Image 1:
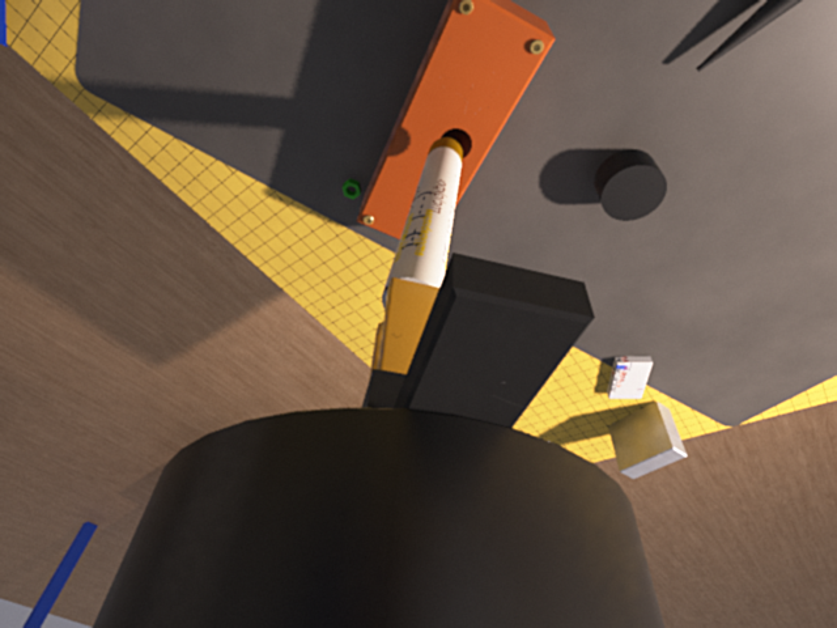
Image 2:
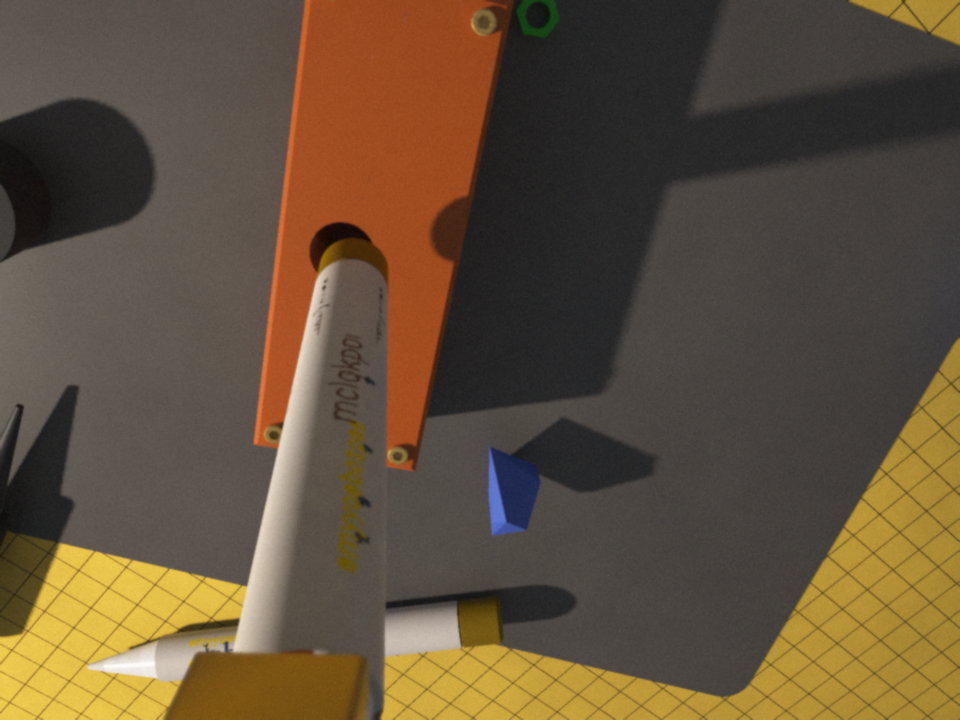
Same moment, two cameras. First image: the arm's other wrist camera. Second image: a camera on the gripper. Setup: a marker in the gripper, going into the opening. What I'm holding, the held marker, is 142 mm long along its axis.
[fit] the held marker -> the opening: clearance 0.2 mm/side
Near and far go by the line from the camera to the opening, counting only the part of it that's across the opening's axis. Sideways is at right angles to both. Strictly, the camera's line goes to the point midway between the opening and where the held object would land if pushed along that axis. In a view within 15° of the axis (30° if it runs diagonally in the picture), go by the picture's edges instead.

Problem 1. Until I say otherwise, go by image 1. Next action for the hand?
Swing the marker's back end 3° right and 5° away from the camera, pivoting on its leading end. Move the marker 4.3 mm right and 0.9 mm away from the camera. Then guide it straight in.
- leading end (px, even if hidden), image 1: (445, 153)
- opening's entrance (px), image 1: (455, 144)
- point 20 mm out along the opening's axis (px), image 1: (454, 163)
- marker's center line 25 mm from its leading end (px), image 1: (440, 174)
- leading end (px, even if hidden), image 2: (354, 269)
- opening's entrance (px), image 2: (342, 254)
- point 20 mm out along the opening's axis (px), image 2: (329, 279)
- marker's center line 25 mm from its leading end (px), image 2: (349, 315)
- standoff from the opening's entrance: 12.4 mm
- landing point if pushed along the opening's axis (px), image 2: (360, 254)
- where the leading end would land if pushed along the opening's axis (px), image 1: (446, 142)
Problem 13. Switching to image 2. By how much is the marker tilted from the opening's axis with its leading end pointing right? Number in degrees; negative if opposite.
-6
